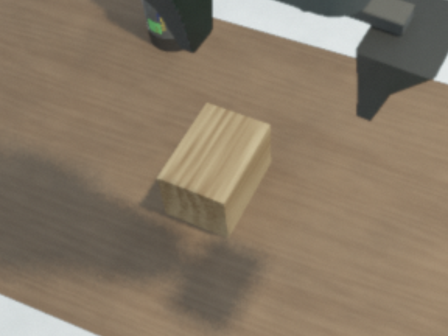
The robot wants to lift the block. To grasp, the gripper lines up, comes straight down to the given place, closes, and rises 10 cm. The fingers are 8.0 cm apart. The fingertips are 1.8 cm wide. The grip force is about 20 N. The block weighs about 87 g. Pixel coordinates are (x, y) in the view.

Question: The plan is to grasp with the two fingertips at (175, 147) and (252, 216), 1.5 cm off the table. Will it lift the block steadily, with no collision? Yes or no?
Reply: Yes
